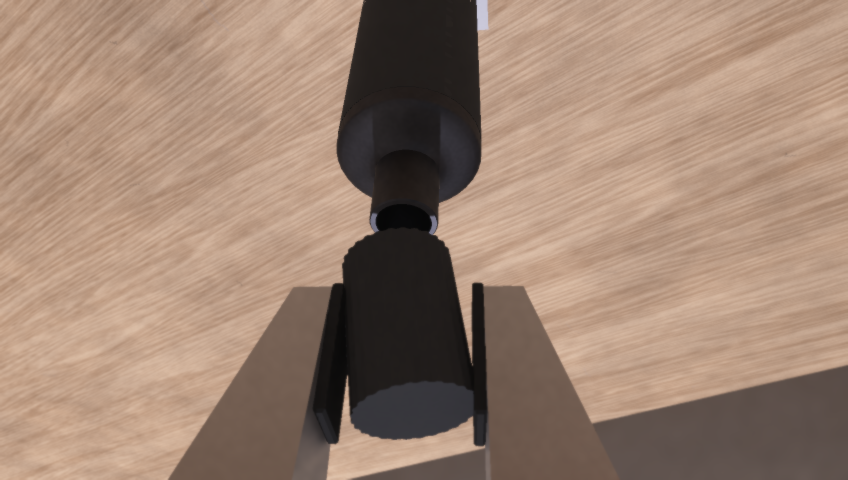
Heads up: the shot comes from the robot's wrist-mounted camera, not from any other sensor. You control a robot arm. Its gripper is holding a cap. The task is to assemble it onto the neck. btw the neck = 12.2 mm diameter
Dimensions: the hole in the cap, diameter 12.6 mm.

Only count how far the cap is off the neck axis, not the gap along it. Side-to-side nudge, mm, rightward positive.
0.6 mm
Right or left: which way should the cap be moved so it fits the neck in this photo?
right
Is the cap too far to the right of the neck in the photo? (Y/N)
N
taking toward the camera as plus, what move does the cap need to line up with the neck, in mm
-2.1 mm
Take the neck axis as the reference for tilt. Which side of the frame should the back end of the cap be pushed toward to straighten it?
Left
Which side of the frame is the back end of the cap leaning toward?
Right
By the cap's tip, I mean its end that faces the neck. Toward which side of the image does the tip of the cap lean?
Left
